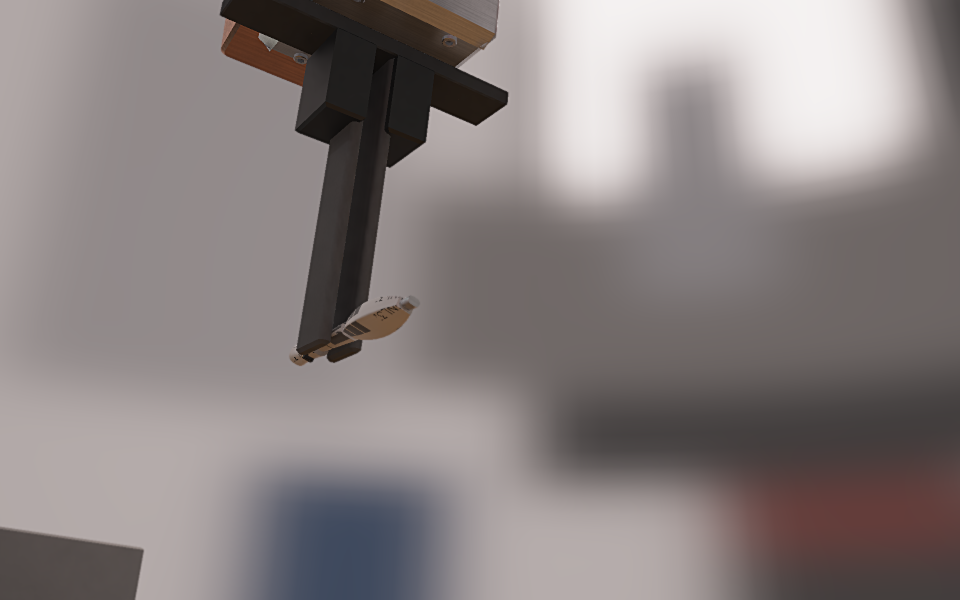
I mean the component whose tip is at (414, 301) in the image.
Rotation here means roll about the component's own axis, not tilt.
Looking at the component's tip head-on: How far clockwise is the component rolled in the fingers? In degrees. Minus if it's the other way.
17.0
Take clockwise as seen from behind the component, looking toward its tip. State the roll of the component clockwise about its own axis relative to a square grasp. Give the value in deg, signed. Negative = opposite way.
-17.0
